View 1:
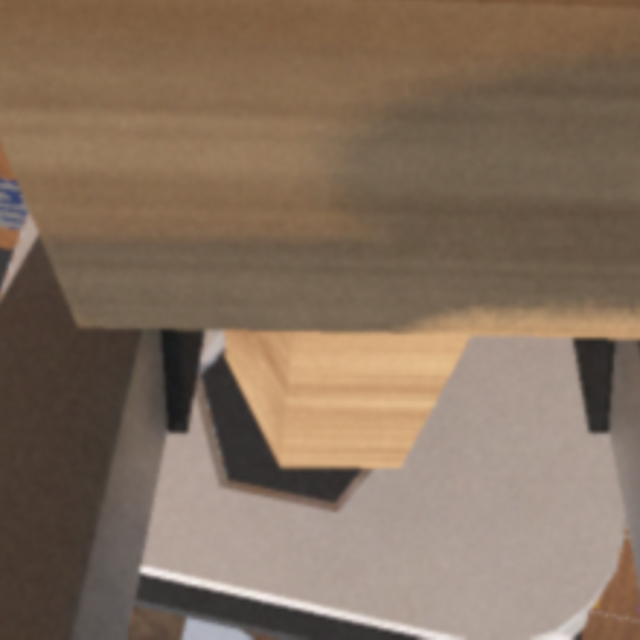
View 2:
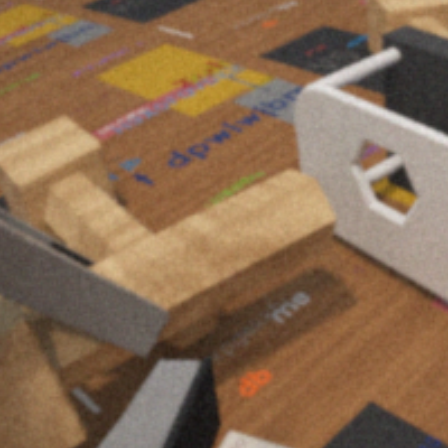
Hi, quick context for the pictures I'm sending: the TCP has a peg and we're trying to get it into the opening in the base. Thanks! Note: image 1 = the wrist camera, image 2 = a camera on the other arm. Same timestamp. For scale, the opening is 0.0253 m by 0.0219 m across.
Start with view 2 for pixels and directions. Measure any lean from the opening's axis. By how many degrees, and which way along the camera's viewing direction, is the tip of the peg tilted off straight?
3° toward the camera

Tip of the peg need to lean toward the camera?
No

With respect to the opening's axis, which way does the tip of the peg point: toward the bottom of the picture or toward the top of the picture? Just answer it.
down

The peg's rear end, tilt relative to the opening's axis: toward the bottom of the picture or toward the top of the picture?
up

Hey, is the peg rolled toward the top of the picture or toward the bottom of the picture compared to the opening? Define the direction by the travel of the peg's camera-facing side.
up

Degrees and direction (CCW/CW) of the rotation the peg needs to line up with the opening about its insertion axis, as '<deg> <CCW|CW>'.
11 CW

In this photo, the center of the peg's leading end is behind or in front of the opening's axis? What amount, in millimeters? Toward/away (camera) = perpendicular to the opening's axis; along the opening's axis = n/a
behind, 3.7 mm

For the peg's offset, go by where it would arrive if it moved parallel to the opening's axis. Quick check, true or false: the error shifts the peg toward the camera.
False
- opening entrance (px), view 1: [302, 391]
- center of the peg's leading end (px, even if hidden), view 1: [342, 361]
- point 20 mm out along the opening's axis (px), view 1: [292, 348]
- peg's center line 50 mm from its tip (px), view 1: [377, 208]
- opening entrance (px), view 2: [383, 182]
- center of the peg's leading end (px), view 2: [312, 206]
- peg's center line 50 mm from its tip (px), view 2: [151, 290]
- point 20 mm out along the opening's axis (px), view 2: [331, 213]
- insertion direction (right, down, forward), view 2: [0.69, -0.47, 0.56]
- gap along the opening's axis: 21.8 mm
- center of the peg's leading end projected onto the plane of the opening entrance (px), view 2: [369, 173]
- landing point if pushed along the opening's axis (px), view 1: [347, 407]

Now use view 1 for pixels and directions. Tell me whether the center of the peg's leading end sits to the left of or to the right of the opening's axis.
right

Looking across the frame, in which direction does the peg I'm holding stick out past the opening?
To the right.

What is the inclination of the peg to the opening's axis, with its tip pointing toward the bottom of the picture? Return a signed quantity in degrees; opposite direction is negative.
-1

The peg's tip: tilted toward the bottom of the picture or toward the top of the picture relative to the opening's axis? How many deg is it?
up, 1 degree
